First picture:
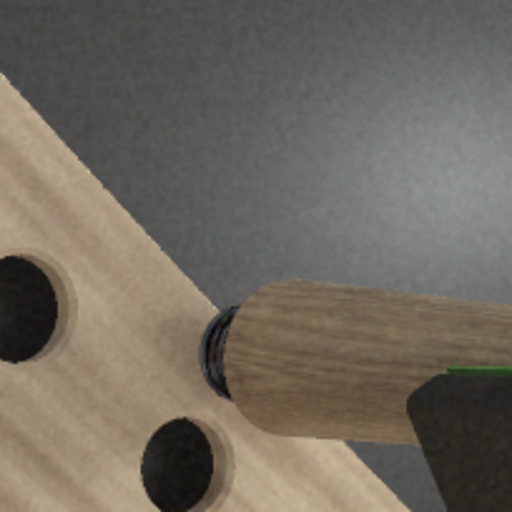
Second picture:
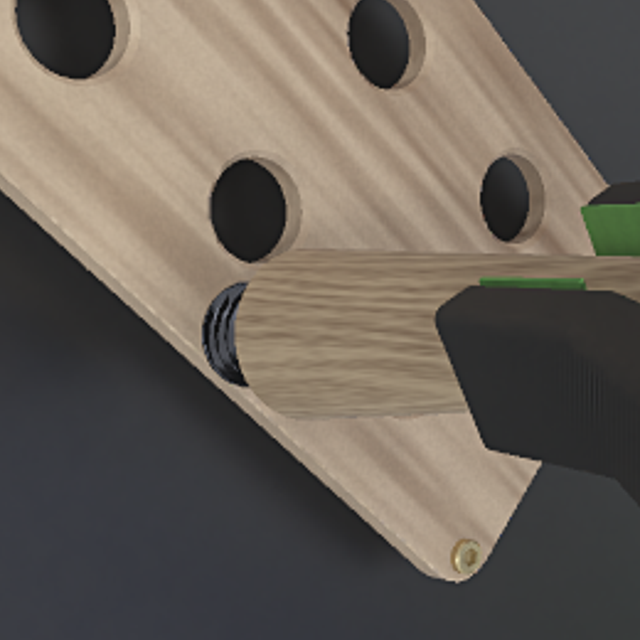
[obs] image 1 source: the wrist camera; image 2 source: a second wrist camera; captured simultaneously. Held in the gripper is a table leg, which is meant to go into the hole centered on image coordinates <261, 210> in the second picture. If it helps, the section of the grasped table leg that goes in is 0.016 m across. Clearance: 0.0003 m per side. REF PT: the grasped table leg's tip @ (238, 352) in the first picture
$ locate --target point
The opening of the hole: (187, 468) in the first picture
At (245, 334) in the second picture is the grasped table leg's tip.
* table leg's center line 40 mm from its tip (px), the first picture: (392, 367)
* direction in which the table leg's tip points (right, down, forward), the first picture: [-0.71, -0.08, 0.70]
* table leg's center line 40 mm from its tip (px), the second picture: (425, 333)
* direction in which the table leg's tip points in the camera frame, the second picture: [-0.75, 0.02, 0.67]
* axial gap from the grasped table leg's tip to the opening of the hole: 5.6 mm
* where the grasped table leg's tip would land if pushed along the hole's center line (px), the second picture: (224, 333)
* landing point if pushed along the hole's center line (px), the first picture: (220, 352)

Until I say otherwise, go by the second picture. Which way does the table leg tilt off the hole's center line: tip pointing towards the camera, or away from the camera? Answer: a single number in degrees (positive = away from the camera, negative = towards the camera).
-1

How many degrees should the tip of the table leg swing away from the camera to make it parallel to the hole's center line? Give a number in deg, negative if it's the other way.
+1

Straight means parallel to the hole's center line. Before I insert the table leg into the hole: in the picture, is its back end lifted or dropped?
Lifted

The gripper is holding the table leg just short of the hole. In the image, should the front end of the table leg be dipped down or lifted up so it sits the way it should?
up

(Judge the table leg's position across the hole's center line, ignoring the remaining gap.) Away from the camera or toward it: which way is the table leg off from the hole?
toward

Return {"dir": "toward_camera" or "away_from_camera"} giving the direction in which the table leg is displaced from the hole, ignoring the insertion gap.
{"dir": "toward_camera"}

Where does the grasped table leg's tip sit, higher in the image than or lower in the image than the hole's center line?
lower

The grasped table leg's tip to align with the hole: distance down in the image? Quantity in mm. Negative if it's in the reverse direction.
-18.7

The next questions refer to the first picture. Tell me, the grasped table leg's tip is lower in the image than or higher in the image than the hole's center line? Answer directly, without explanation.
higher

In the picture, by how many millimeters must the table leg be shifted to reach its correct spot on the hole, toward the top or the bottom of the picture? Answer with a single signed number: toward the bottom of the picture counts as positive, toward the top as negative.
+19.1 mm

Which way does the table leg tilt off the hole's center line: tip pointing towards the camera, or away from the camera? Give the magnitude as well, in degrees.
away, 1°
